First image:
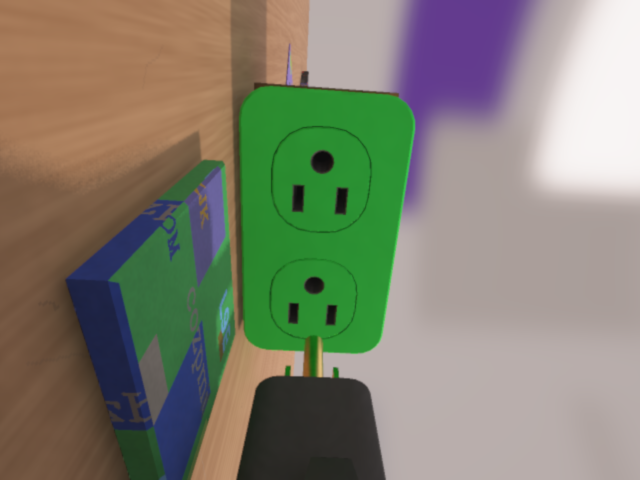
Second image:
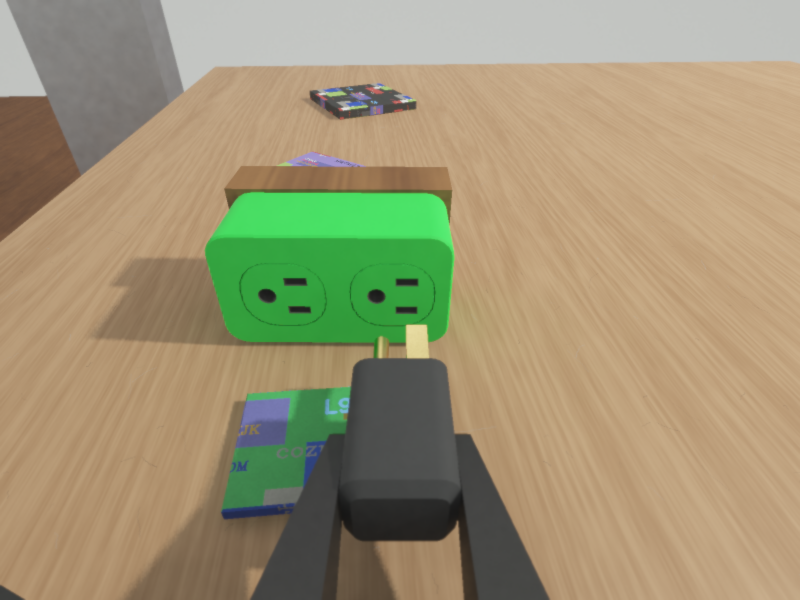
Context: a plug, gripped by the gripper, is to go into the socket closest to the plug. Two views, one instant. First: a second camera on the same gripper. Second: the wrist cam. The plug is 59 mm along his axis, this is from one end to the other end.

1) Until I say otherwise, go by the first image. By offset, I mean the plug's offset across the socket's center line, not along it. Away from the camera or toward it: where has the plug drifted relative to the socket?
Away from it

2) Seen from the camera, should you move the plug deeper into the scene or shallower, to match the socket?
Shallower

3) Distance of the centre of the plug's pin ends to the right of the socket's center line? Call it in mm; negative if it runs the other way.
+0.2
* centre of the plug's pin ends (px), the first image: [312, 359]
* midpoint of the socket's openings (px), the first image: [313, 301]
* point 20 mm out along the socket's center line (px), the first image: [312, 340]
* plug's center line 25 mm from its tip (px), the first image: [310, 447]
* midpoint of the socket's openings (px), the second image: [392, 296]
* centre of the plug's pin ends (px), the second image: [399, 341]
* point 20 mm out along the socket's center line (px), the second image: [391, 332]
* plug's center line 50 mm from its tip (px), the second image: [400, 485]
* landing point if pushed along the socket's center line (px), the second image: [399, 296]
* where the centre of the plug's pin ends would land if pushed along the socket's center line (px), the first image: [313, 308]
